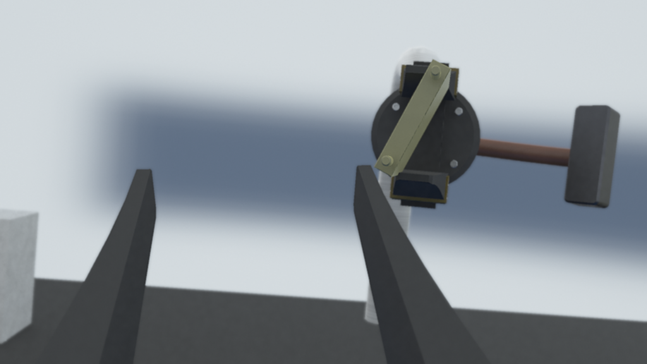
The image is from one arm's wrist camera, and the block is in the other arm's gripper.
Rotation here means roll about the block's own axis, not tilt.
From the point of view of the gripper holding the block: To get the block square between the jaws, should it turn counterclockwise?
No

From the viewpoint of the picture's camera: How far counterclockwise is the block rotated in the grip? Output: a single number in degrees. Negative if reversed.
-24
